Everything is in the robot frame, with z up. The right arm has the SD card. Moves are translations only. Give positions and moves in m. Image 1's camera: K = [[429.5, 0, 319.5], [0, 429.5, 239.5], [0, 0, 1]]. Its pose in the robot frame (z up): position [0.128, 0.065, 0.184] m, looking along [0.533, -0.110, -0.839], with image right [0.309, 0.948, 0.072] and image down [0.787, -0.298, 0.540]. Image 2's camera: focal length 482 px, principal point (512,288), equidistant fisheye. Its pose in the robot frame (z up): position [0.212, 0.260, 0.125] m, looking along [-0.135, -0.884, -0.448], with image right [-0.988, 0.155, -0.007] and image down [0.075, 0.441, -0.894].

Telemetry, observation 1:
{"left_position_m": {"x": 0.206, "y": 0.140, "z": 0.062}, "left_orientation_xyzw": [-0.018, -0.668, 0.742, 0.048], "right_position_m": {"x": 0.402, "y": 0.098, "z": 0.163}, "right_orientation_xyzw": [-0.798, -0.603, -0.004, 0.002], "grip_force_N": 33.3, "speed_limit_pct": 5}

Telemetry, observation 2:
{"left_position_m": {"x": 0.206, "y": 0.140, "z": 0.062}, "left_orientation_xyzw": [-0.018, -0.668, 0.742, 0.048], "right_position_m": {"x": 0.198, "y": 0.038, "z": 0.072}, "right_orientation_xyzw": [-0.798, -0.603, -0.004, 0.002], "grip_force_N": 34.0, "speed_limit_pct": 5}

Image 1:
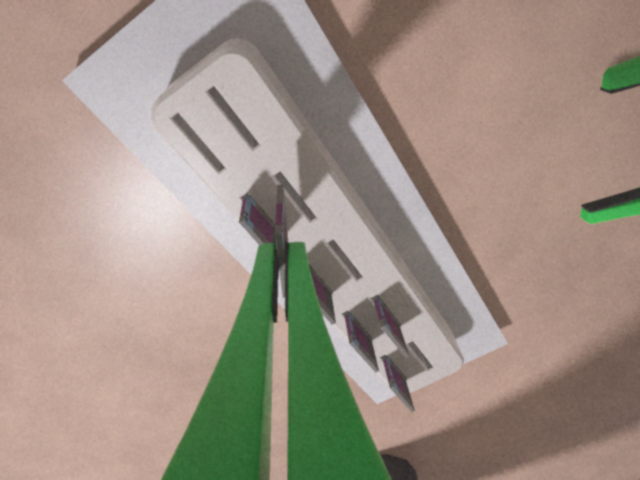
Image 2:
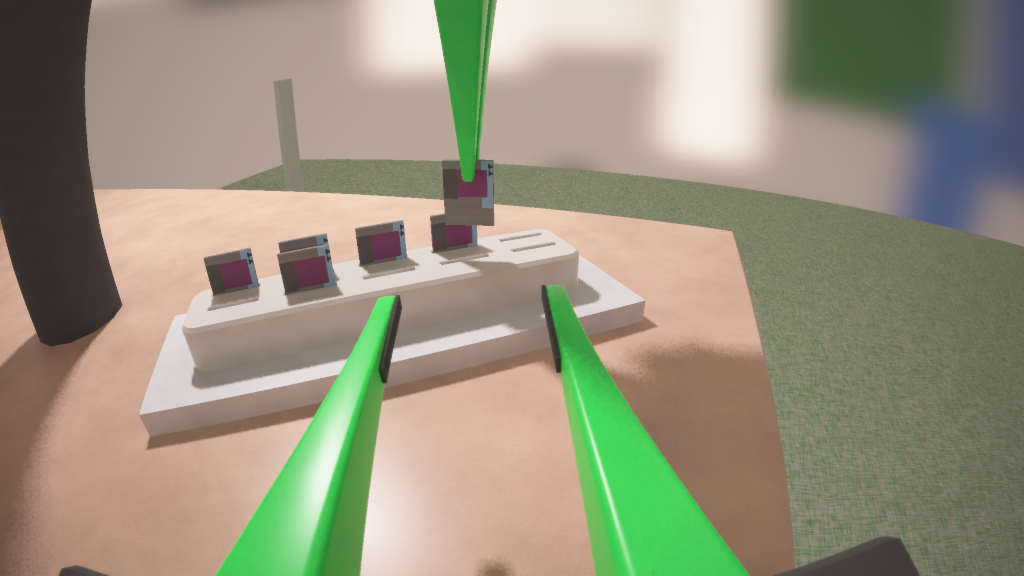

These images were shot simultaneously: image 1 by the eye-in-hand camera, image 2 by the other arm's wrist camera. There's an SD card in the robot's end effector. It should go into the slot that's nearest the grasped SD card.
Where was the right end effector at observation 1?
{"x": 0.402, "y": 0.098, "z": 0.163}

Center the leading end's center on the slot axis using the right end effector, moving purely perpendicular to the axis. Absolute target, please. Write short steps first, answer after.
Now at {"x": 0.198, "y": 0.038, "z": 0.072}
Move by {"x": 0.003, "y": 0.004, "z": 0.000}
x: 0.198 + 0.003 = 0.201
y: 0.038 + 0.004 = 0.042
z: 0.072 + 0.000 = 0.072
Answer: {"x": 0.201, "y": 0.042, "z": 0.072}

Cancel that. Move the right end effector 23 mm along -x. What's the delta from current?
{"x": -0.023, "y": 0.000, "z": 0.000}
